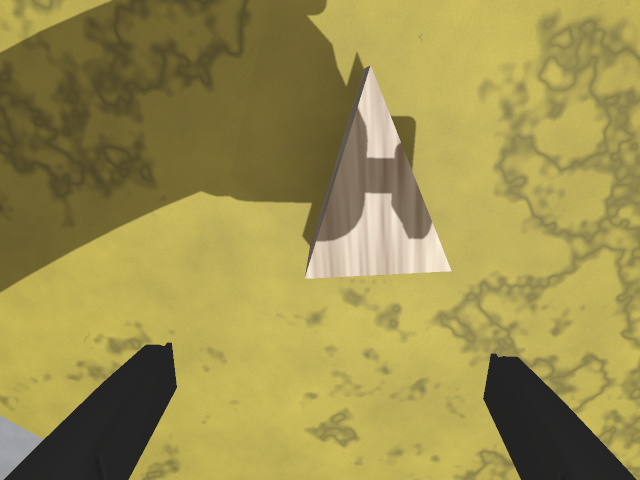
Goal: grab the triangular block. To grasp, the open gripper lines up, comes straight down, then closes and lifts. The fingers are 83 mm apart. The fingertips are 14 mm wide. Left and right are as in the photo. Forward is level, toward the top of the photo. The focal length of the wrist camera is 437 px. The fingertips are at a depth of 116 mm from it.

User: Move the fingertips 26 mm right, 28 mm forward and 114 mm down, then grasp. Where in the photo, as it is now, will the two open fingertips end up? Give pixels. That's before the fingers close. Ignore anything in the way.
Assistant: [301, 178] and [472, 181]

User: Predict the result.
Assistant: It's held firmly, and lifts cleanly.

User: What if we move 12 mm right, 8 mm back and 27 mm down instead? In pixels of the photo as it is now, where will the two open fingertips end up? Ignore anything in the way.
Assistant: [243, 336] and [494, 344]

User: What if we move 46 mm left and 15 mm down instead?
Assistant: [41, 332] and [314, 341]

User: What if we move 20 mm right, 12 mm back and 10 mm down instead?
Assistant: [258, 379] and [541, 389]
